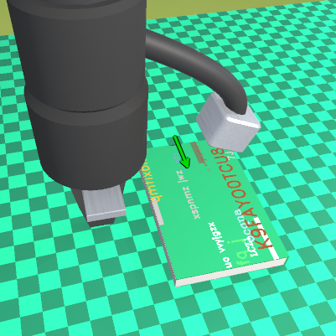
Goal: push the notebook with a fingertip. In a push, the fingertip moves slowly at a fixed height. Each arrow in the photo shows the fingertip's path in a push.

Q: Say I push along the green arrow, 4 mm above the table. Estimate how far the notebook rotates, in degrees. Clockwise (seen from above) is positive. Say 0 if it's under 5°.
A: 0
